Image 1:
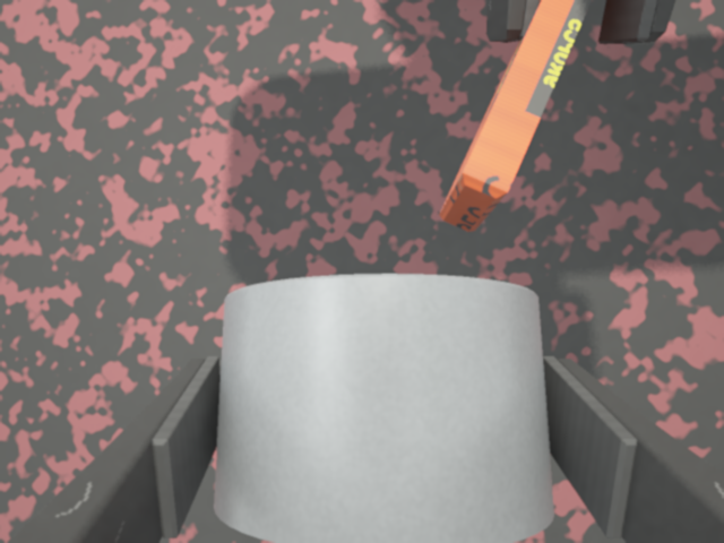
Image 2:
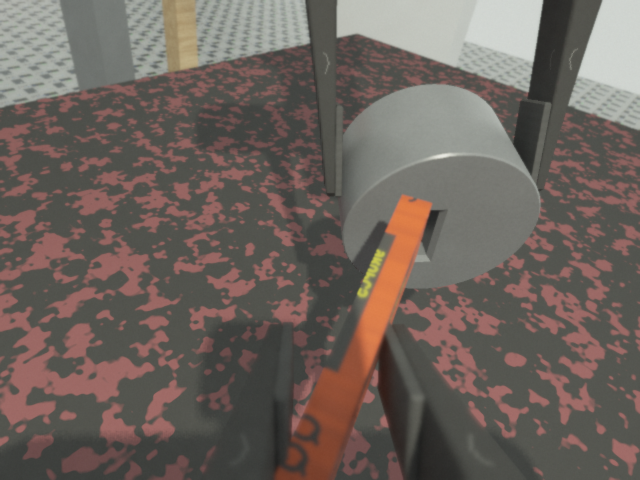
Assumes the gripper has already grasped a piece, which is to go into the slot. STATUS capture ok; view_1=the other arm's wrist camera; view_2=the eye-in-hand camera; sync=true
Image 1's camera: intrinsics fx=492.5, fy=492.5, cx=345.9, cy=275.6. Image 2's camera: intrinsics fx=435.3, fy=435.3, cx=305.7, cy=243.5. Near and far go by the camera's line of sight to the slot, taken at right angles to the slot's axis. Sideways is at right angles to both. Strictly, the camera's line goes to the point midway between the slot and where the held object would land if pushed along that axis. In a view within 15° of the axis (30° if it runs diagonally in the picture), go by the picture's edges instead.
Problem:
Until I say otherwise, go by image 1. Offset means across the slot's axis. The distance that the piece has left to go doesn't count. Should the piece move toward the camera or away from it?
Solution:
away
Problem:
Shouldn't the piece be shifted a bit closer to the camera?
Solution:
No
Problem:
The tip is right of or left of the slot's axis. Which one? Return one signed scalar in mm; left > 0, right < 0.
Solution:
-10.0
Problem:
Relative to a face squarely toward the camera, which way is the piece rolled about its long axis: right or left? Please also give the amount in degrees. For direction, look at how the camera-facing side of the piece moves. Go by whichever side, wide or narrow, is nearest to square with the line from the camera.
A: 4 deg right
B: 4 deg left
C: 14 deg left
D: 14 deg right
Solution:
A
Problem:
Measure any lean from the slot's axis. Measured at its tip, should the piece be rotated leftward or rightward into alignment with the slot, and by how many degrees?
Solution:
Rightward, 25°
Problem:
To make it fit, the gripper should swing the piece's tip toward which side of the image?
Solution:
Right
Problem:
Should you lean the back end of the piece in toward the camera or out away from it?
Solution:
toward
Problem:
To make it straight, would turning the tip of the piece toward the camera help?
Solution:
No
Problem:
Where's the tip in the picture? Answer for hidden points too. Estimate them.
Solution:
(466, 210)
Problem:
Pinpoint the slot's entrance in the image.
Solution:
(402, 304)
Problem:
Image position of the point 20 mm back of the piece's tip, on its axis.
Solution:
(519, 94)
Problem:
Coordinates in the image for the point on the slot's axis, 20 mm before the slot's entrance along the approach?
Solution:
(400, 191)
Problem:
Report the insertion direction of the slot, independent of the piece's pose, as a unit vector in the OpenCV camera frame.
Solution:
[0.00, 0.98, -0.19]
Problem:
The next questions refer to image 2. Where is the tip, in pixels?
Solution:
(411, 224)
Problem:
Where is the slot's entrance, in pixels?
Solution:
(420, 237)
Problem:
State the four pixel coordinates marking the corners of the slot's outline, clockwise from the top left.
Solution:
(413, 214), (441, 213), (427, 258), (401, 258)
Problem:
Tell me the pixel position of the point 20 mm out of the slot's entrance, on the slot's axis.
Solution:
(437, 301)
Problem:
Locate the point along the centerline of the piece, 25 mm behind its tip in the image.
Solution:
(373, 315)
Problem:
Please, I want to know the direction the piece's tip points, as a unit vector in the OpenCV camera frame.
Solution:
[0.41, -0.68, 0.60]
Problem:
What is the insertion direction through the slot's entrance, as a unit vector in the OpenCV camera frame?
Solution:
[-0.02, -0.74, 0.67]
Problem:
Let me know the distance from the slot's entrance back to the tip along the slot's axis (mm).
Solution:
11.0 mm
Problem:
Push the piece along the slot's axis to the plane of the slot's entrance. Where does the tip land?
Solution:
(402, 190)
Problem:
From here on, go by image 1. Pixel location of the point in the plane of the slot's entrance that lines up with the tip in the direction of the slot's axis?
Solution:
(470, 288)
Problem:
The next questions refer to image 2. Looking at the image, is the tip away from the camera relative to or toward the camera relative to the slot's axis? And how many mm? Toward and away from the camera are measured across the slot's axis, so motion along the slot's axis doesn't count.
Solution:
toward, 17.8 mm
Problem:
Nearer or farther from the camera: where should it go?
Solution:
farther
